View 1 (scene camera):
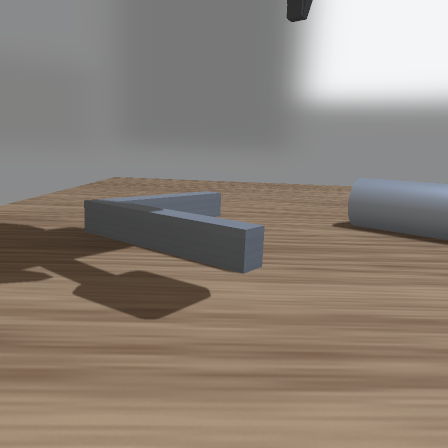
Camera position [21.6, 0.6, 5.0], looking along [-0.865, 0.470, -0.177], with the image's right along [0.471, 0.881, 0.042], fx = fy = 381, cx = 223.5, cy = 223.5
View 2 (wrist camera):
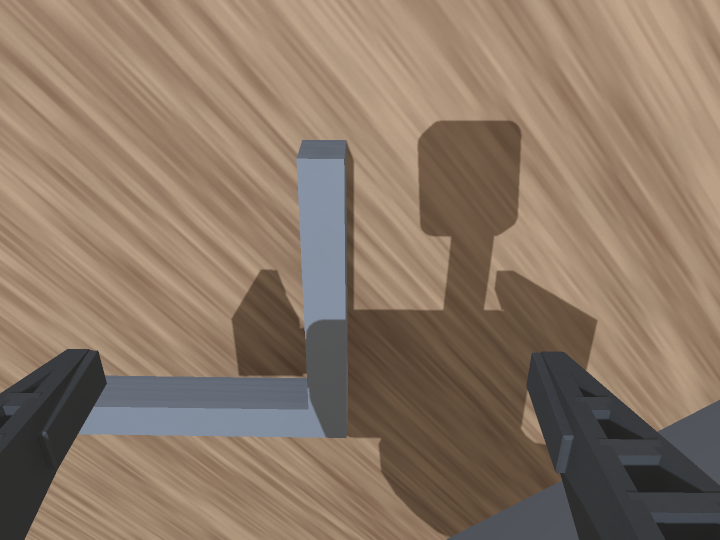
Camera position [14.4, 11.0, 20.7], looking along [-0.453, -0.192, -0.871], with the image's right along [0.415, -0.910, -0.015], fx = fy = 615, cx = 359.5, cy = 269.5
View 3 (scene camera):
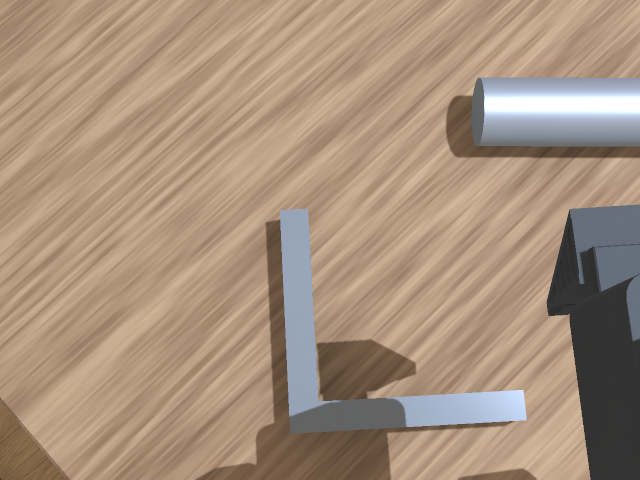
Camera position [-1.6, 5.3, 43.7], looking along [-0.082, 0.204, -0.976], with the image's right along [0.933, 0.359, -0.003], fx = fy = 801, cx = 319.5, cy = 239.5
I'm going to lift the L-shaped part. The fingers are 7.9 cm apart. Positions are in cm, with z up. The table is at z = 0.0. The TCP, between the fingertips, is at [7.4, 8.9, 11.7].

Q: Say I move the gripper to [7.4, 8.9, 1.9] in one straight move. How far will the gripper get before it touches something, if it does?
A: All the way

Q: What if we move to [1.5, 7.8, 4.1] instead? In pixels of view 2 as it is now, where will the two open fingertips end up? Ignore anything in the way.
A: [181, 364] and [413, 365]

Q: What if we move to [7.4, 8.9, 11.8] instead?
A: [100, 371] and [530, 373]

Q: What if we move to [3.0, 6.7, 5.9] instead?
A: [213, 376] and [470, 378]
